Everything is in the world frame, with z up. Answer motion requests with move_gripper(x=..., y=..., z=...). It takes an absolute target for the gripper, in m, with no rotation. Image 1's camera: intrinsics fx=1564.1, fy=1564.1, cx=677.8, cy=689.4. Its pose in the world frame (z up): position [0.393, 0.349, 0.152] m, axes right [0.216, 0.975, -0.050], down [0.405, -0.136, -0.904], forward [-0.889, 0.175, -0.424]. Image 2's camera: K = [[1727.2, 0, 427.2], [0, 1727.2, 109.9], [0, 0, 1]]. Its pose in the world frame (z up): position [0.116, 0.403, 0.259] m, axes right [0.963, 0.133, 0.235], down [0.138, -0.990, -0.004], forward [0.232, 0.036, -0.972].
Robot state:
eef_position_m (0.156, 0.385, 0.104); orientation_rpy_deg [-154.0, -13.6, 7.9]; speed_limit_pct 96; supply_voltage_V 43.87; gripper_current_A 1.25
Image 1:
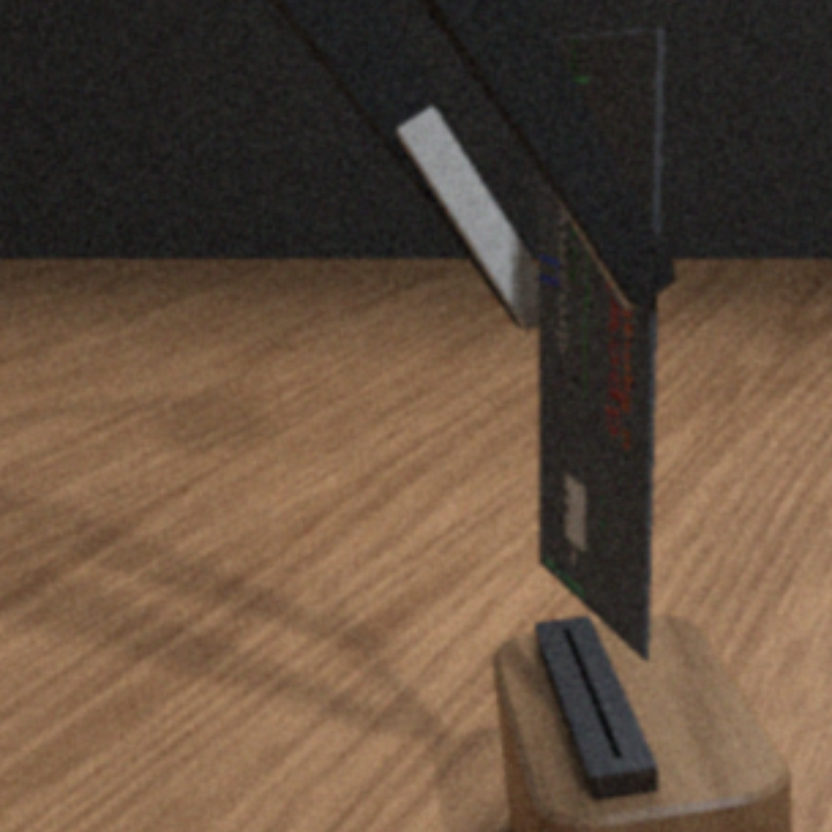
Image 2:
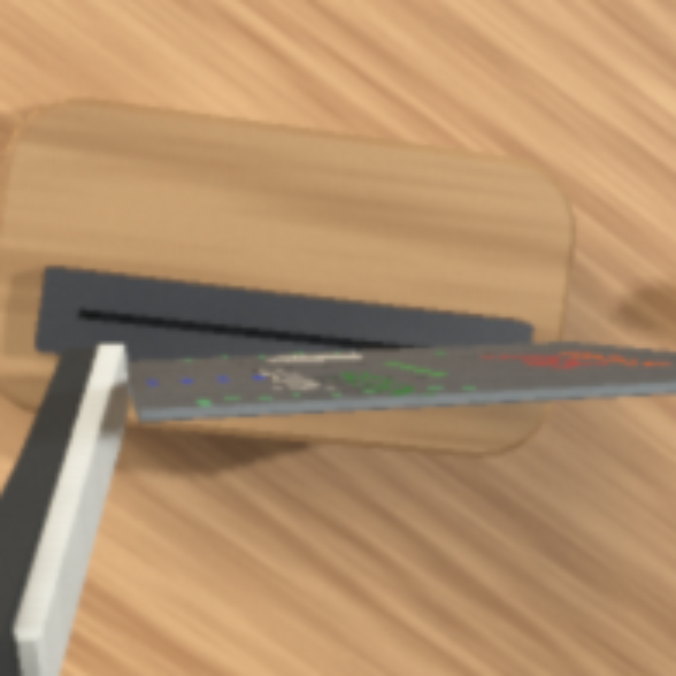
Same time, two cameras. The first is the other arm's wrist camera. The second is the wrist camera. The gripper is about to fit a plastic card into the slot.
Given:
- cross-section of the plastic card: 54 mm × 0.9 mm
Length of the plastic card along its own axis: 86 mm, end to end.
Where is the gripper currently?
(0.156, 0.385, 0.104)
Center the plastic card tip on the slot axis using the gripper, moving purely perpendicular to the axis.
move_gripper(x=0.152, y=0.385, z=0.104)
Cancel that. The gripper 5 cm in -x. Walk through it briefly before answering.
Now at (0.156, 0.385, 0.104)
Move by (-0.050, 0.000, 0.000)
x: 0.156 - 0.050 = 0.106
y: 0.385 + 0.000 = 0.385
z: 0.104 + 0.000 = 0.104
Answer: move_gripper(x=0.106, y=0.385, z=0.104)
